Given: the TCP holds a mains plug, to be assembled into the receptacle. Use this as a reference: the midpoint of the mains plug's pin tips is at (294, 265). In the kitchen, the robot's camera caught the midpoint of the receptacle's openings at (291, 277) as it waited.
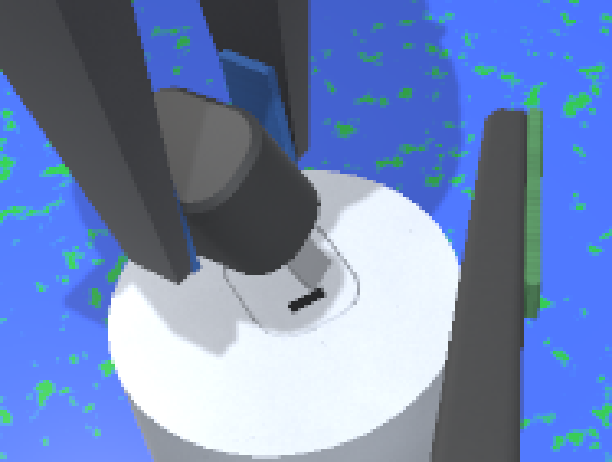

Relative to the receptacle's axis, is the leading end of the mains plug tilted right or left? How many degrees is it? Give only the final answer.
Right, 19 degrees
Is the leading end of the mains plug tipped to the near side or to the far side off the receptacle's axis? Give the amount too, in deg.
Far side, 5 degrees
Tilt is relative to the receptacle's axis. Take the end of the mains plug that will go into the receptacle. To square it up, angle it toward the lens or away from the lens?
Toward the lens
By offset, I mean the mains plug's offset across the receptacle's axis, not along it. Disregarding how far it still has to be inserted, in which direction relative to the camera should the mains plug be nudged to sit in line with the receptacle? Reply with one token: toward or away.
away
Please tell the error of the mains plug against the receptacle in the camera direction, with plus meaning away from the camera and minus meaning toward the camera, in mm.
-5 mm
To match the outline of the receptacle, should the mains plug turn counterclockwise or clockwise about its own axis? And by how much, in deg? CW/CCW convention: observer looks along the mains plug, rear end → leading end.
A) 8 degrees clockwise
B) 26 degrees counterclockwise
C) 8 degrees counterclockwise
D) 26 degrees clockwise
D
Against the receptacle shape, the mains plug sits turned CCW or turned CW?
CCW
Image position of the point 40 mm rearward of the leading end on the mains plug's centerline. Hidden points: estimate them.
(184, 152)
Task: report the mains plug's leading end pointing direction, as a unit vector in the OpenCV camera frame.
[0.33, 0.45, 0.83]
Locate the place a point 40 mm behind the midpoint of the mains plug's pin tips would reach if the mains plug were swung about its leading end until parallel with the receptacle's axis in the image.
(259, 110)
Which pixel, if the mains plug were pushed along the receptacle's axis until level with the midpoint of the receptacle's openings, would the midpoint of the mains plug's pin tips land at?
(300, 294)
